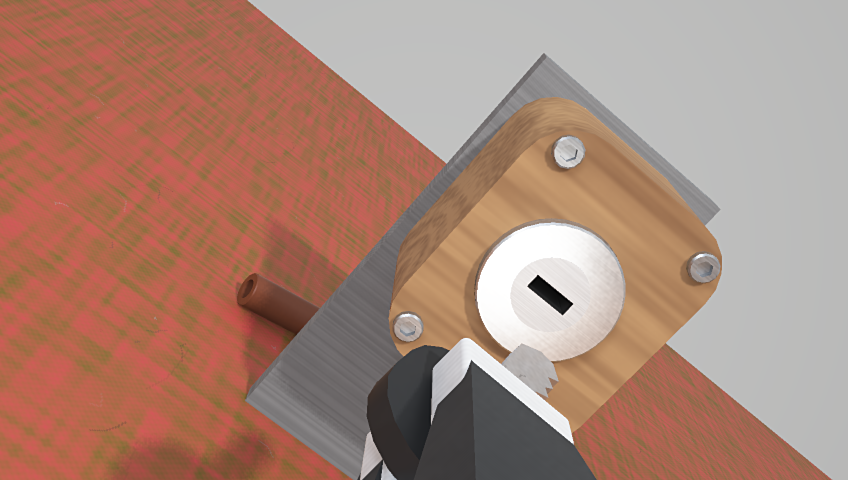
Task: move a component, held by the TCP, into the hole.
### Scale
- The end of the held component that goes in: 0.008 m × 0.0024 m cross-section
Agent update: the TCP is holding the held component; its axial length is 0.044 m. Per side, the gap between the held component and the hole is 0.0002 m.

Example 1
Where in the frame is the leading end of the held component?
(541, 363)
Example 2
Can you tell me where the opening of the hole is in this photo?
(550, 295)
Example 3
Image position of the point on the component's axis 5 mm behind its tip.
(532, 374)
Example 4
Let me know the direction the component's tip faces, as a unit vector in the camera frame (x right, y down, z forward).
[0.34, -0.19, 0.92]
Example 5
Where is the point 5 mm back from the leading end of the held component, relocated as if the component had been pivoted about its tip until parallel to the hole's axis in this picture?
(544, 379)
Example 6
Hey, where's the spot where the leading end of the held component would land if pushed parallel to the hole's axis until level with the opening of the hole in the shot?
(522, 274)
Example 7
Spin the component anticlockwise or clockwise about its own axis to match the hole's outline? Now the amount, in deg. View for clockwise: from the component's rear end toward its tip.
Anticlockwise, 1°
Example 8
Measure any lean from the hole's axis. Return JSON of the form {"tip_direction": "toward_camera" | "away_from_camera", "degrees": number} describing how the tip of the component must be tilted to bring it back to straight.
{"tip_direction": "toward_camera", "degrees": 11}
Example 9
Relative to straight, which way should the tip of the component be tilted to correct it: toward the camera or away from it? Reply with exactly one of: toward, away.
toward
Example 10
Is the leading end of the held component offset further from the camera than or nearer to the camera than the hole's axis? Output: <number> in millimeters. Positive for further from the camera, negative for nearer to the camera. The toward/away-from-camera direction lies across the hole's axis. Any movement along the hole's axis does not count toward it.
-4.9
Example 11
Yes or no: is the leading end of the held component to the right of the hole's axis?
No
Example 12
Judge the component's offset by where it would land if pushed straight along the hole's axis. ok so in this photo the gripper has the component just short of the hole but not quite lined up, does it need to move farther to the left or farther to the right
farther to the right
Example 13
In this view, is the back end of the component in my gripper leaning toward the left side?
Yes
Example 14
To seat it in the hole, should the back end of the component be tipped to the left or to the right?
right
